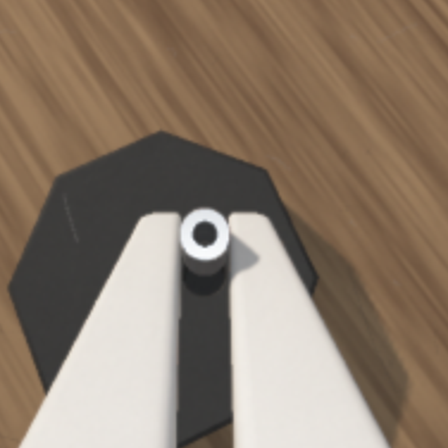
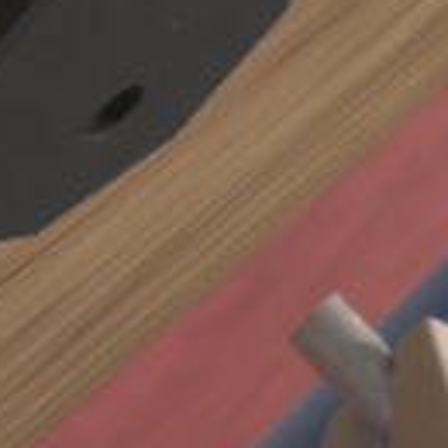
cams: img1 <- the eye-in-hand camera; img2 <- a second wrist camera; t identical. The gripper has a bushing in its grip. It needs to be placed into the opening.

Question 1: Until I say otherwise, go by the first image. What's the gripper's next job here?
It's lined up and straight, so slide it straight in.
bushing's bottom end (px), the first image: (204, 252)
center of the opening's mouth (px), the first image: (204, 273)
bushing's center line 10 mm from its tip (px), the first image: (204, 243)
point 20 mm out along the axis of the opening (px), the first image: (204, 259)
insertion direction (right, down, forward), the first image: [0.00, 0.38, 0.93]
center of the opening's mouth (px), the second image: (115, 113)
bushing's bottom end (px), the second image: (312, 317)
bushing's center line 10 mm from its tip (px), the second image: (386, 396)
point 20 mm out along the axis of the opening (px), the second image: (254, 258)
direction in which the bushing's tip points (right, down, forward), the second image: [-0.70, -0.68, 0.23]
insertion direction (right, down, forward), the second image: [-0.70, -0.68, 0.23]
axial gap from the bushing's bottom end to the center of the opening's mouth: 27.8 mm
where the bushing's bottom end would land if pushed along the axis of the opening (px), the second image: (116, 112)
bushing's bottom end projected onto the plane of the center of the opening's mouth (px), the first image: (204, 273)
